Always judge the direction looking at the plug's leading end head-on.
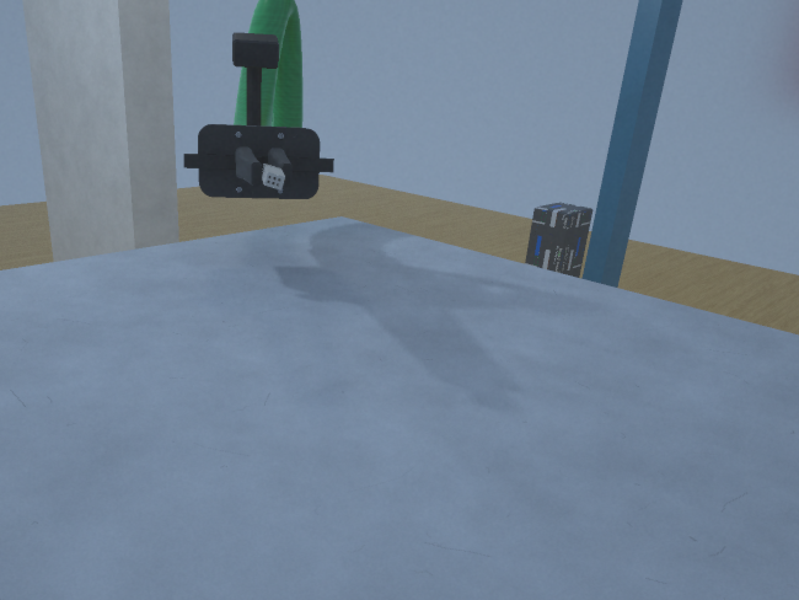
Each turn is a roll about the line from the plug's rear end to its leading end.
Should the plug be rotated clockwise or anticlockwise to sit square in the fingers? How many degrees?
15 degrees anticlockwise
